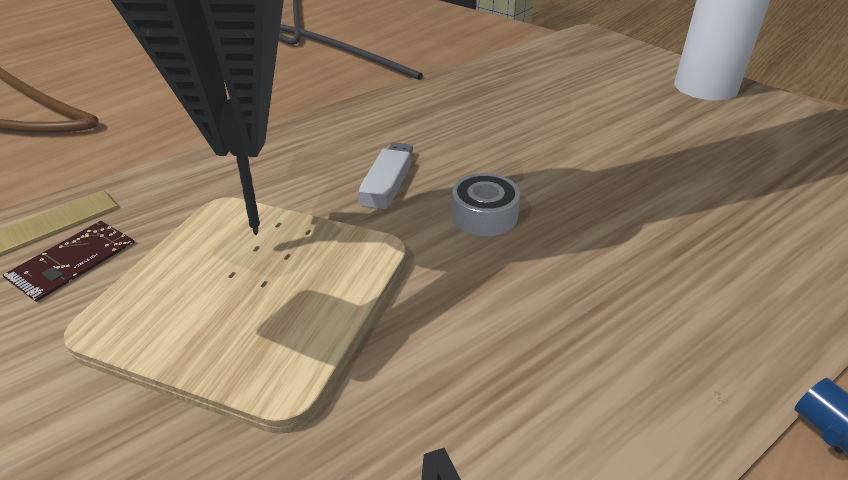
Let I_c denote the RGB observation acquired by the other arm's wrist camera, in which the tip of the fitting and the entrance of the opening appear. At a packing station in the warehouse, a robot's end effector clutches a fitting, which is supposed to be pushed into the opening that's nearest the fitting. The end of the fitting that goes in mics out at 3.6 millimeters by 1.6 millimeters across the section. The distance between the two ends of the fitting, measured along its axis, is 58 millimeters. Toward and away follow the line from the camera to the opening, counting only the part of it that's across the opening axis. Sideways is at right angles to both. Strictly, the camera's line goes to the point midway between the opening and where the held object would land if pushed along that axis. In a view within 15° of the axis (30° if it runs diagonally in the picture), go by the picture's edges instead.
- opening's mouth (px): [256, 248]
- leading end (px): [256, 233]
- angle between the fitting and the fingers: 5°
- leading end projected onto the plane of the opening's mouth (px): [260, 251]
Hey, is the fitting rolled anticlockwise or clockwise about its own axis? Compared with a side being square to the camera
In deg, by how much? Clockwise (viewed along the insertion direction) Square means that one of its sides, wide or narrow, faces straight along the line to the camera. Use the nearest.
Hard to tell from this view: probably between 46° clockwise and 1° anticlockwise. I'd look again from closer, or from another side.
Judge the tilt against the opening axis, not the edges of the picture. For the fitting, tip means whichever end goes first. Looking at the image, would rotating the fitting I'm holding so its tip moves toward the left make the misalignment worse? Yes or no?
Yes
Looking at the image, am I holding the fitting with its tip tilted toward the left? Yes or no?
Yes
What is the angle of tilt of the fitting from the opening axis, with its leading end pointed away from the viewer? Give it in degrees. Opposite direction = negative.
-5
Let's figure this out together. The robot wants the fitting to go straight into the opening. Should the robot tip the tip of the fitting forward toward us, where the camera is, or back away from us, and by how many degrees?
Back away from us, 5 degrees.
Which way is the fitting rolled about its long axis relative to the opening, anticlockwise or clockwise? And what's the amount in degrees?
Can't tell exactly from this view: probably between 7° clockwise and 39° anticlockwise. I'd look again from closer, or from another side.
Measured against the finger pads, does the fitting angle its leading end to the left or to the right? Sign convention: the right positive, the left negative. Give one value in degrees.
0
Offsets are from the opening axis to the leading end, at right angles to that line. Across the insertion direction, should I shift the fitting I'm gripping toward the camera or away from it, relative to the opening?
I should shift it away from the camera.
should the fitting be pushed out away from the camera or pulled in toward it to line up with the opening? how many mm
pushed out away from the camera, 2.4 mm
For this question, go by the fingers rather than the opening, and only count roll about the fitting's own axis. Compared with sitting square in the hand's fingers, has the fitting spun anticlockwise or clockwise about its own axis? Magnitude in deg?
Unclear from this view: somewhere between 19° clockwise and 27° anticlockwise. I'd look again from closer, or from another side.
